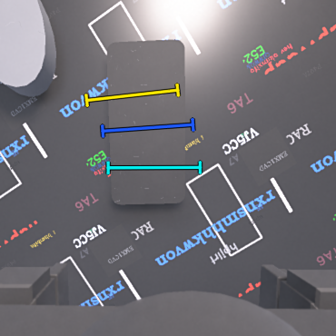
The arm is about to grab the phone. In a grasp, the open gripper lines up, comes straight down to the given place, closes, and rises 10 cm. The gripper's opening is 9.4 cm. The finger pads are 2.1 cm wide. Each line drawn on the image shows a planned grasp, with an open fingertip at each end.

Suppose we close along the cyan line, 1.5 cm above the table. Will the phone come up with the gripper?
No.
